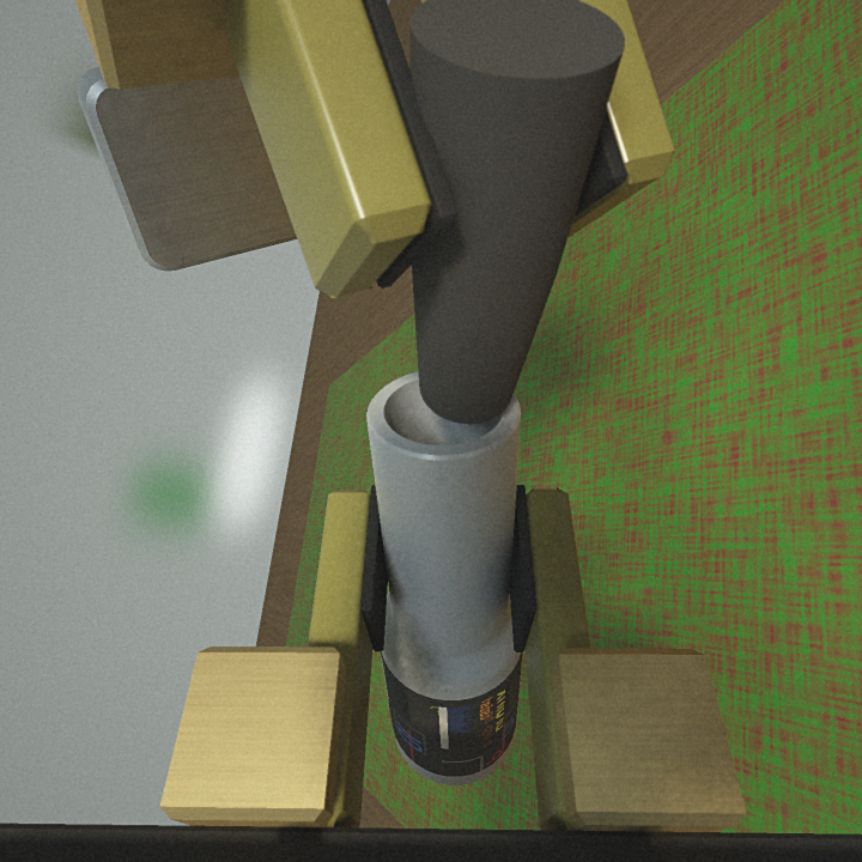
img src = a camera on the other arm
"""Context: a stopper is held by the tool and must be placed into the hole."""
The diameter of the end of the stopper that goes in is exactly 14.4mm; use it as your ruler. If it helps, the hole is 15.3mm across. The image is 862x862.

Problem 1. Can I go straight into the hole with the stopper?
No. Swing the stopper's rear end 5° left and 16° away from the camera, pivoting on its tip. Move the stopper 2.9 mm left. Then guide it straight in.
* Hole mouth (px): (443, 407)
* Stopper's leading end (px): (466, 386)
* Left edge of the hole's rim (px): (383, 408)
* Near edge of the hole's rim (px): (443, 445)
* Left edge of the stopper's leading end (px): (419, 384)
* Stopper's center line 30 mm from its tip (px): (499, 156)
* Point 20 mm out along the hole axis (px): (438, 255)
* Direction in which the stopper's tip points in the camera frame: [-0.05, 0.58, 0.81]
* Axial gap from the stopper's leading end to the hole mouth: 3.1 mm
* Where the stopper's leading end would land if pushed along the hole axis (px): (466, 407)
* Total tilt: 17°
